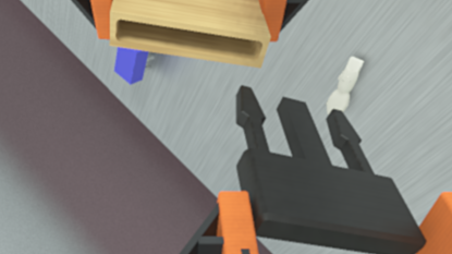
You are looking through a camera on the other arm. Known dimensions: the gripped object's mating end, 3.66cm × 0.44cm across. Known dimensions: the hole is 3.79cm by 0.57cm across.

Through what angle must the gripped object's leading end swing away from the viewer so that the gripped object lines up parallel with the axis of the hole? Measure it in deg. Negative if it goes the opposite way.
1
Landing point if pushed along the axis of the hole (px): [288, 99]
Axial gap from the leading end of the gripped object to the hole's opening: 2.5 mm

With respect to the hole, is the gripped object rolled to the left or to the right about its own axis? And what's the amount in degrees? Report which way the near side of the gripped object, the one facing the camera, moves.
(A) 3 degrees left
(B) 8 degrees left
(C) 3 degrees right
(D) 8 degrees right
D

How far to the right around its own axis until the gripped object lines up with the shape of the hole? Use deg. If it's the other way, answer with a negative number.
-8
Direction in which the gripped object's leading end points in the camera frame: [-0.06, -0.75, 0.65]
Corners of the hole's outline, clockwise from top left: [116, 18], [263, 41], [257, 62], [115, 41]
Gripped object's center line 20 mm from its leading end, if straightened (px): [304, 149]

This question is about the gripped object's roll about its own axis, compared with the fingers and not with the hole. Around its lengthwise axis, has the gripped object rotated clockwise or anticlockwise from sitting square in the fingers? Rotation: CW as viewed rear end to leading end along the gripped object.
Clockwise

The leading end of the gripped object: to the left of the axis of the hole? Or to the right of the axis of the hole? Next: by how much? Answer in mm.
Right, 23.0 mm
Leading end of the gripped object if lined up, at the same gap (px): [190, 46]

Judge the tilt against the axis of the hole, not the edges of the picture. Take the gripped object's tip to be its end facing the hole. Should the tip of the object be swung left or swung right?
It should be swung right.

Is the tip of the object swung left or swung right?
It's swung left.
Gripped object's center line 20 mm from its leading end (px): [307, 149]

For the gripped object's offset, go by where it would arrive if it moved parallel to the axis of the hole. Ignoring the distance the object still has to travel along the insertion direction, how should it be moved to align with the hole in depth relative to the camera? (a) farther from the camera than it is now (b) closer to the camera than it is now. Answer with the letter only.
b

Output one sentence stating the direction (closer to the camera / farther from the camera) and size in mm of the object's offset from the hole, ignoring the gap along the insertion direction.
The object is 24.8 mm farther from the camera.
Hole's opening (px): [190, 41]
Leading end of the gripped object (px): [290, 104]
